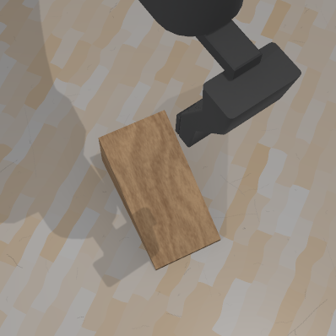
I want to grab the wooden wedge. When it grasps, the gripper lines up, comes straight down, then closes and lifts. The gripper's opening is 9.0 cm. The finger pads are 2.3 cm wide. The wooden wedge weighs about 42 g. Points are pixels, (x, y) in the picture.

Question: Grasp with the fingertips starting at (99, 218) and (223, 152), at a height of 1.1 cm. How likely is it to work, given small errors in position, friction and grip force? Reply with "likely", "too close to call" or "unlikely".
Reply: likely
